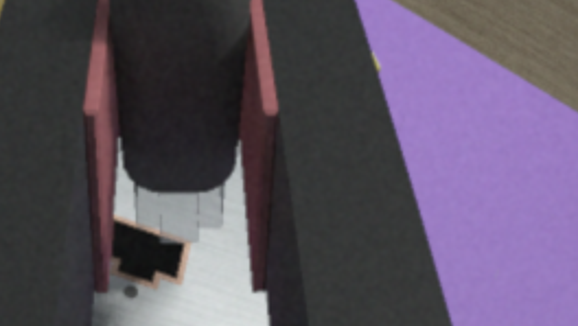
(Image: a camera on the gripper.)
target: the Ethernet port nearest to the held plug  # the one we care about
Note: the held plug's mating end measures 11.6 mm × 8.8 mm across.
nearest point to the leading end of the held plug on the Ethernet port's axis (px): (165, 200)
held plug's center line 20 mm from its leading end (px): (179, 131)
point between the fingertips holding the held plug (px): (179, 59)
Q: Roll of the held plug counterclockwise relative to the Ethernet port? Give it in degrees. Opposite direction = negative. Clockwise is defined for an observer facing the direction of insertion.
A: 12
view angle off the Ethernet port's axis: 40°
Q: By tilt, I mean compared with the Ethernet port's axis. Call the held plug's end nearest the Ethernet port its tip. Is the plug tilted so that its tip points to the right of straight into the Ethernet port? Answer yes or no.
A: yes
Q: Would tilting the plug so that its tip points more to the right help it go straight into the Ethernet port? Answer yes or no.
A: no
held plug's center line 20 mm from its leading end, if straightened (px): (226, 111)
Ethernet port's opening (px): (142, 248)
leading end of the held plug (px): (179, 208)
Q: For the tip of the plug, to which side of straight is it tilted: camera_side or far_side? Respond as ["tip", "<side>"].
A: ["tip", "far_side"]
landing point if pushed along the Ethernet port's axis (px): (155, 256)
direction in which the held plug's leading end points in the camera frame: [0.00, 0.67, 0.75]
